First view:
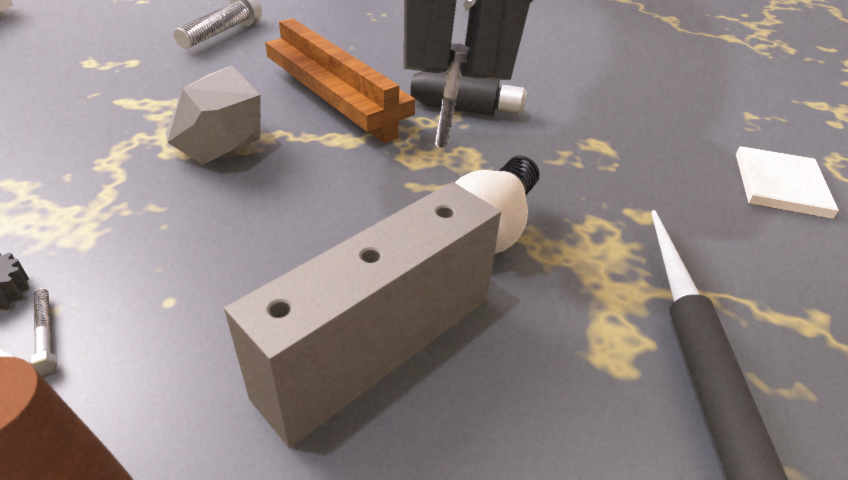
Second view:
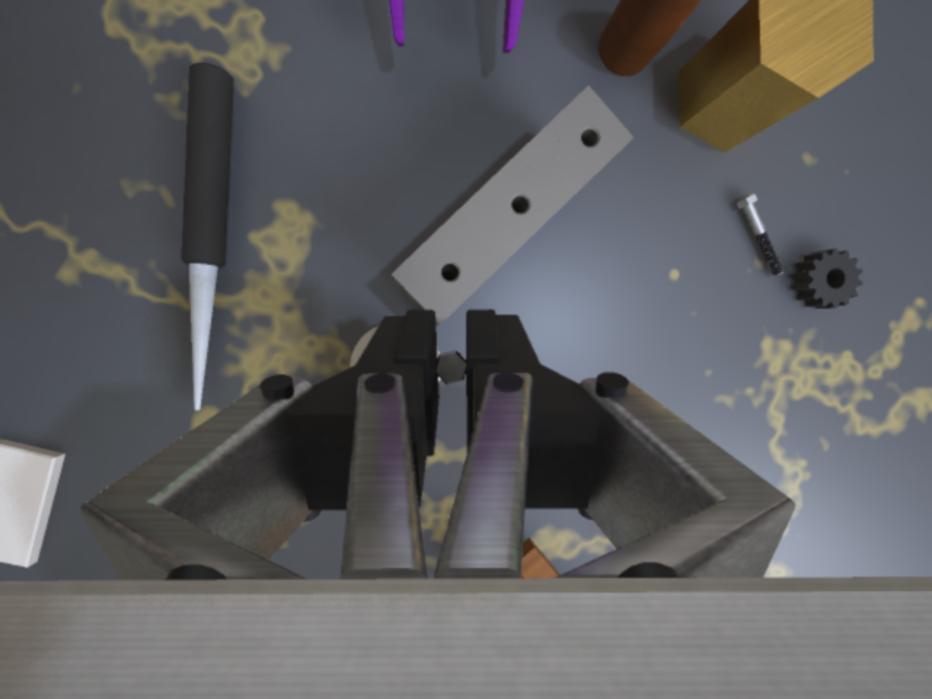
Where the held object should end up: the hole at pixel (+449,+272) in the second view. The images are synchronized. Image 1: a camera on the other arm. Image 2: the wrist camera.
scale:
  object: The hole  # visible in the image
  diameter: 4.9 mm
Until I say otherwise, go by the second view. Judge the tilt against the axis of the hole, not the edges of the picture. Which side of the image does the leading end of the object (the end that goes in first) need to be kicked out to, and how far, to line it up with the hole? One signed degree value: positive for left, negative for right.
5.0°
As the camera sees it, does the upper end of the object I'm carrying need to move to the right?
Yes
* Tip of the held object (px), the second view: x=454, y=357
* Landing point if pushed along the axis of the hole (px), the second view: x=453, y=356
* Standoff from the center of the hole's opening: 7.1 mm
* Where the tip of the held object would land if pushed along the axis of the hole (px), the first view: x=439, y=164
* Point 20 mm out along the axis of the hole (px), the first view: x=450, y=151
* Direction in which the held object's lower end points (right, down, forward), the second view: [0.00, -0.05, 1.00]
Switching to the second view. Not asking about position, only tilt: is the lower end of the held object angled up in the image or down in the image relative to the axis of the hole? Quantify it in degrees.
Up, 0.1°
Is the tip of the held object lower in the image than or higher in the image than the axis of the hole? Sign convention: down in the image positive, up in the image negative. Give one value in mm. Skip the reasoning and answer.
23.4
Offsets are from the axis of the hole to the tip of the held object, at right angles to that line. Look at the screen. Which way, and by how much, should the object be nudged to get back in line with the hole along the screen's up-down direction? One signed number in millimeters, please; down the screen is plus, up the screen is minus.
-23.4 mm
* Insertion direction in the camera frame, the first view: [-0.04, 0.76, 0.65]
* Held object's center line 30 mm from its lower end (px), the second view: x=451, y=367
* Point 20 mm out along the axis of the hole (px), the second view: x=454, y=262
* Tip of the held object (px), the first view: x=441, y=145
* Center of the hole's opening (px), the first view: x=445, y=211
